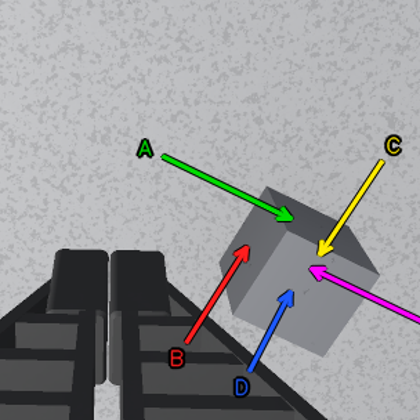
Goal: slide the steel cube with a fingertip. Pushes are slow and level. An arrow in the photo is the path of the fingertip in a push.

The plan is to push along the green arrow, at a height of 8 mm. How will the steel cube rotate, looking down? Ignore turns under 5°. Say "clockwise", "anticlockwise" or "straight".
clockwise
